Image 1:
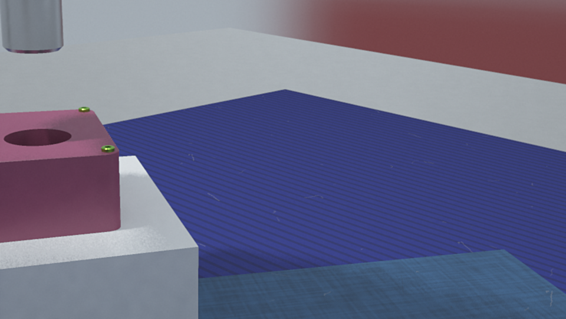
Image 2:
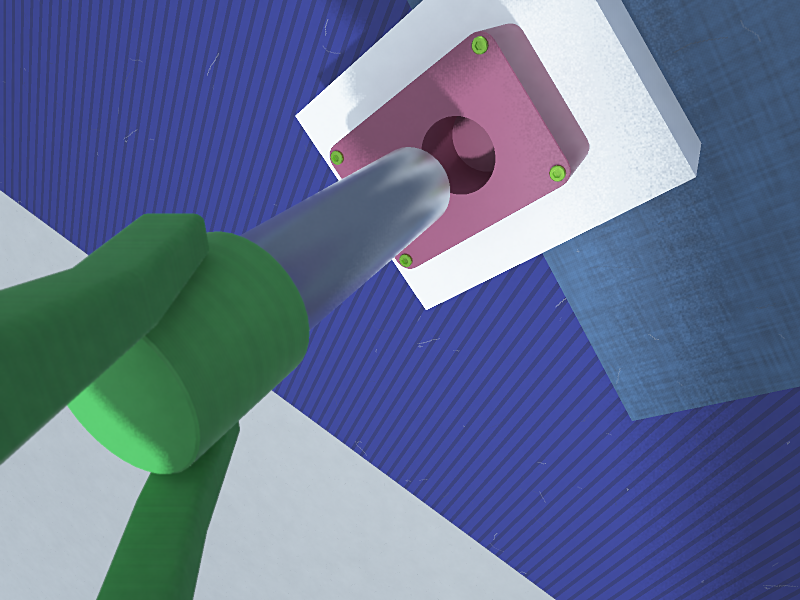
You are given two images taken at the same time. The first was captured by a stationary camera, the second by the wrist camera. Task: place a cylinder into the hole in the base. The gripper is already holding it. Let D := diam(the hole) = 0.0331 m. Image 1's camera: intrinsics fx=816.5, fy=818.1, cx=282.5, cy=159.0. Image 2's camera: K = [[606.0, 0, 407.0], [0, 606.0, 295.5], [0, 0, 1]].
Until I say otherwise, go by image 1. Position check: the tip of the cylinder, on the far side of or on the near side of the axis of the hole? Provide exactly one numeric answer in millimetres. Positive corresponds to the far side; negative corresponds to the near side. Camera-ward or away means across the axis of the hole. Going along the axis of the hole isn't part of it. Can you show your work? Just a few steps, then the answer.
Image 1: tip at [33, 49], hole at [38, 137]
Image 2: tip at [414, 185], hole at [457, 156]
Let g be the gap along the axis, d the offset away from image 1's camera, and s the offset to the right in image 1
s ≈ 0.2 mm
In image 1 it looks 42.9 mm out along the axis: 0.96 g + 0.26 d = 42.9
In image 2 it looks 18.3 mm out along the axis: 0.43 g + 0.9 d - 0.08 s = 18.3
Solving: g = 45.0 mm, d = -1.1 mm
So: -1.1
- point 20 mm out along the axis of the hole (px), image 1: [35, 98]
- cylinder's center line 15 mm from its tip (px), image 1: [31, 18]
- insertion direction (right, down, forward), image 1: [-0.03, 0.96, 0.29]
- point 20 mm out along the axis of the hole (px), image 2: [439, 169]
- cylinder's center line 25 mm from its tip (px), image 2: [383, 208]
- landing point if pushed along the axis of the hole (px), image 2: [459, 155]
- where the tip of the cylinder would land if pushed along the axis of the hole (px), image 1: [38, 137]
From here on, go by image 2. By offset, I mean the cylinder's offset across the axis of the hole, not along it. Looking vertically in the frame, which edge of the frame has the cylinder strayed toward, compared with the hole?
The top edge
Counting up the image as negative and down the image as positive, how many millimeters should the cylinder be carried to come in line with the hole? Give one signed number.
+0.7 mm
